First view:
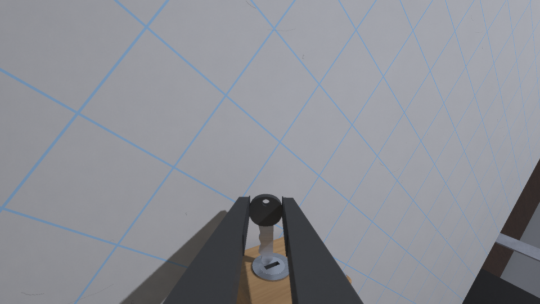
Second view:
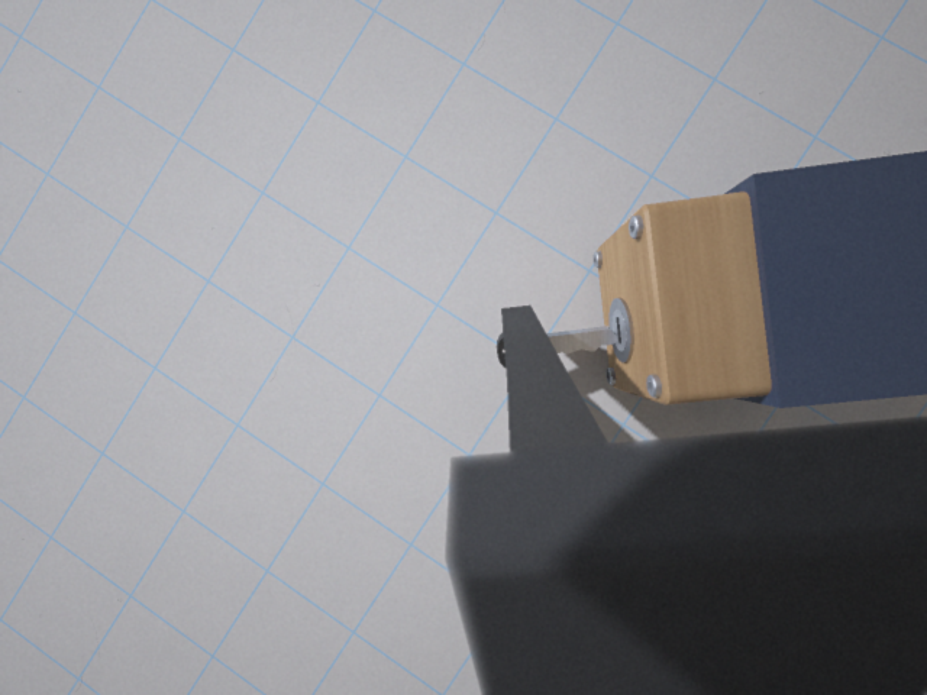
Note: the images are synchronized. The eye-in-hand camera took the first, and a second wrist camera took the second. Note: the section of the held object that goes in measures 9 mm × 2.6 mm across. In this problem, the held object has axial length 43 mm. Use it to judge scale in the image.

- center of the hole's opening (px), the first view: (272, 265)
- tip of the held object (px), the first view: (265, 262)
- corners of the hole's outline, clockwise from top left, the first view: (263, 266), (277, 261), (280, 264), (266, 269)
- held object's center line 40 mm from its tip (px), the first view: (265, 201)
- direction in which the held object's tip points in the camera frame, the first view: [-0.02, 0.96, 0.27]
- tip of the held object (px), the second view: (615, 337)
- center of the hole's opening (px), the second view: (618, 330)
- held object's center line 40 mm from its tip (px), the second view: (506, 350)
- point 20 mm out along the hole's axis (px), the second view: (561, 336)
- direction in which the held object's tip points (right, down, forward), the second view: [0.99, -0.12, -0.07]
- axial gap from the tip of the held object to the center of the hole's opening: 0 mm
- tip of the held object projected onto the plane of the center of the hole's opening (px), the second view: (616, 337)
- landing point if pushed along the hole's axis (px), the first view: (265, 262)
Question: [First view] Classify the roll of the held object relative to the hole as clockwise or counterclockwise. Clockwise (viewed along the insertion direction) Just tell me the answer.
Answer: clockwise
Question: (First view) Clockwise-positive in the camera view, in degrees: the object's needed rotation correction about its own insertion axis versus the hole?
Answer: -31°
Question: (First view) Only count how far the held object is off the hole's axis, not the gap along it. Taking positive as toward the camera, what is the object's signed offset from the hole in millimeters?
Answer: -2 mm
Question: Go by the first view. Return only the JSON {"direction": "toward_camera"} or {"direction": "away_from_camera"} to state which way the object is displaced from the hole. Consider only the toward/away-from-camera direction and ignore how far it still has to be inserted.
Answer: {"direction": "away_from_camera"}
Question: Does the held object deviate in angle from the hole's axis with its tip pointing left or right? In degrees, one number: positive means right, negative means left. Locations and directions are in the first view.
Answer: +1
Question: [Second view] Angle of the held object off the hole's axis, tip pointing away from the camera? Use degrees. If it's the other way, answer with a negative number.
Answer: 0
